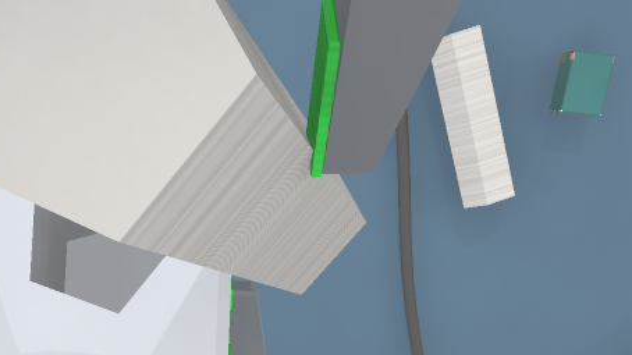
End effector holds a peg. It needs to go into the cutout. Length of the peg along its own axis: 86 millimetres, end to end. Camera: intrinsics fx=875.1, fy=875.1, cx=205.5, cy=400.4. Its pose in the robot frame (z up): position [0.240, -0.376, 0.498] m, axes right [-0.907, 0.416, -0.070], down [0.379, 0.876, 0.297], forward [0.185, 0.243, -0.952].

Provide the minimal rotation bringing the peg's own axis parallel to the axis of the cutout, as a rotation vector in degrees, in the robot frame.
[2, -17, -5]
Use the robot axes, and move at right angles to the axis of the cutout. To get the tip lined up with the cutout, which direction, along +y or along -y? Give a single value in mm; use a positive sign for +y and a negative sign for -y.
-16
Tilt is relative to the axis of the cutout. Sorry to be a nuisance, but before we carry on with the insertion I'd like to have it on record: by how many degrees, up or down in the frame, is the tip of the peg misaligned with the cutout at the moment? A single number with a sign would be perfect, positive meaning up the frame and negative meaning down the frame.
+8°
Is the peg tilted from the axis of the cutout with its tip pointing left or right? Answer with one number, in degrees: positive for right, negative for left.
16
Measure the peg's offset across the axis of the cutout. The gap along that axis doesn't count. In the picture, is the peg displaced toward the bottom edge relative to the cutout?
Yes
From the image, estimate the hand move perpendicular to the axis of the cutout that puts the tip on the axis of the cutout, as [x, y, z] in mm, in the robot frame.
[30.9, -15.8, 2.0]
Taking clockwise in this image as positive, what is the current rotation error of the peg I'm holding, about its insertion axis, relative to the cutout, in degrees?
+5°
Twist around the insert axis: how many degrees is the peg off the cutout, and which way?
5°, clockwise
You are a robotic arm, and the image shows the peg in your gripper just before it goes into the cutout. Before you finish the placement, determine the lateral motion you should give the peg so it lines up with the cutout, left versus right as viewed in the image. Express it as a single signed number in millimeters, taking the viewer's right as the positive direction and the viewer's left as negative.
-35 mm
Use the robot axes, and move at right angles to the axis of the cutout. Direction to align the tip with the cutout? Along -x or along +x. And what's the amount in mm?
+x, 31 mm
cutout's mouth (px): x=97, y=237
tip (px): x=286, y=216
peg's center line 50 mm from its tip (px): x=208, y=159
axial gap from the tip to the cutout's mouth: 20 mm
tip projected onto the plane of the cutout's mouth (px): x=276, y=245
